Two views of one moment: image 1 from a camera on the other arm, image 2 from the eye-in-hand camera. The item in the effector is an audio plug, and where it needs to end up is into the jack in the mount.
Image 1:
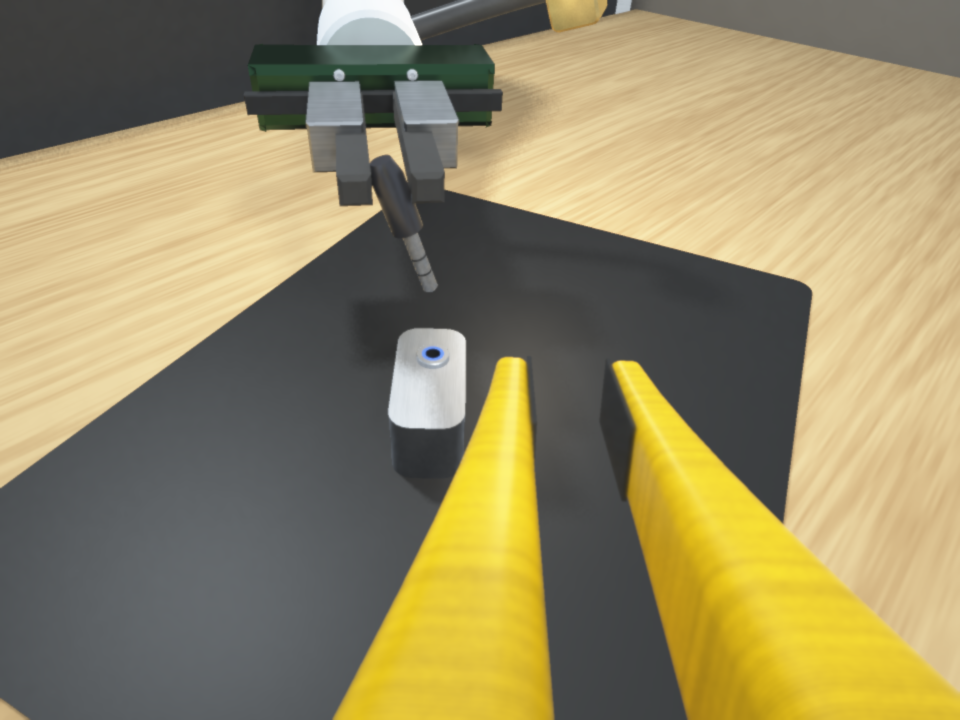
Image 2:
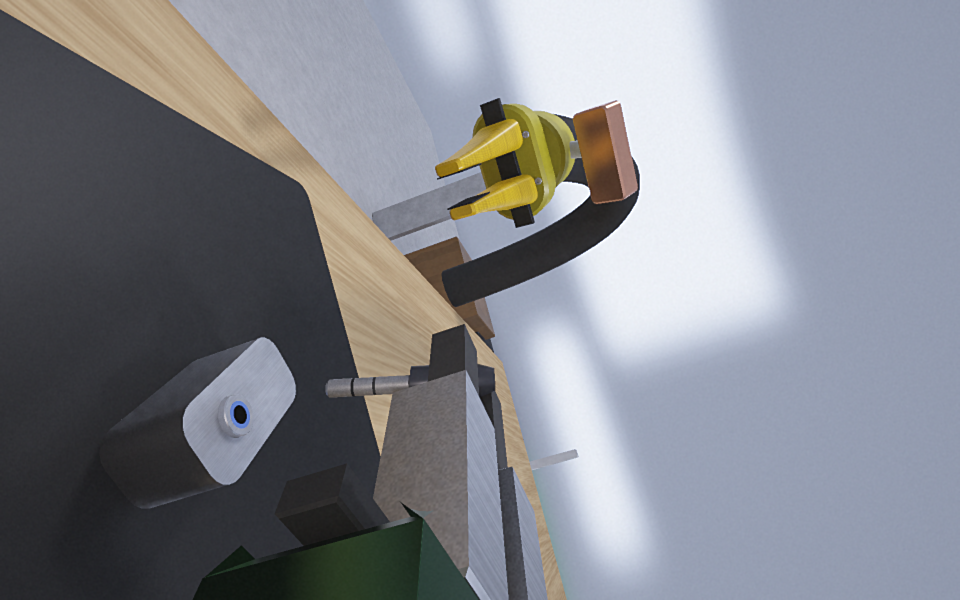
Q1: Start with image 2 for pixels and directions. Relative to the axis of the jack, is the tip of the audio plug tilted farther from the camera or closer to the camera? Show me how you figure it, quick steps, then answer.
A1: If it were straight, the audio plug would be seen about 62° from end-on
It's seen about 73° from end-on
Its tail end leans 73 - 62 = 11° farther from the camera, so its tip points closer to the camera
=> Closer
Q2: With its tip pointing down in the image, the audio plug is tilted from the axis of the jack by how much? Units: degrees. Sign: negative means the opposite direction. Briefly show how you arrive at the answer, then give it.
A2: Tip at [327, 388]
50 mm back along its center line: [468, 380]
If it were straight, that would be at [459, 346]
The difference has a component of 36.9 px down in the image
At about 2.9 px/mm, that's 36.9 / 2.9 = 12.7 mm
Its tail end leans asin(12.7 / 50) = 15° that way, so its tip points up in the image
=> -15
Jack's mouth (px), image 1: [432, 353]
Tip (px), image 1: [431, 288]
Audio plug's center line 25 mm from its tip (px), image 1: [411, 239]
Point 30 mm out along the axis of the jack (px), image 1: [432, 299]
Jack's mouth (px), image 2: [240, 414]
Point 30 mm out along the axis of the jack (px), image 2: [313, 390]
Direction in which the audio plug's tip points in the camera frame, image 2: [-1.00, 0.05, -0.01]
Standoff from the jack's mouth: 35.3 mm
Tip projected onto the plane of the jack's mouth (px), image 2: [240, 416]
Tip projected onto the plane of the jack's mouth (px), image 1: [431, 353]
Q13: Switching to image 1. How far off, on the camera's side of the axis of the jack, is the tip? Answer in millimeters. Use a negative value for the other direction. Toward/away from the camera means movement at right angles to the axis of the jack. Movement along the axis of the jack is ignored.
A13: -0.3
